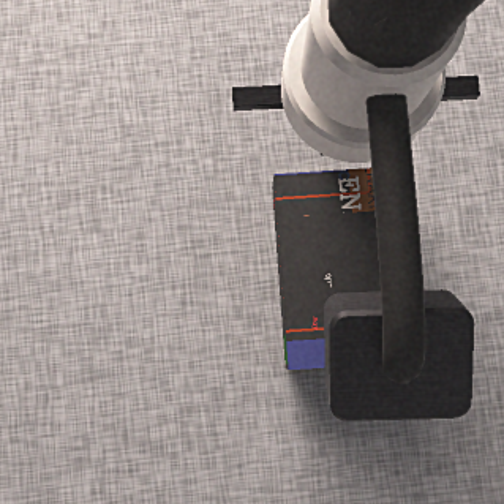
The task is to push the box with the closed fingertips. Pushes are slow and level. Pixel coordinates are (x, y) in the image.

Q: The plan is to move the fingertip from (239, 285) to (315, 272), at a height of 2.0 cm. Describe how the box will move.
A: It slides along with almost no turn.
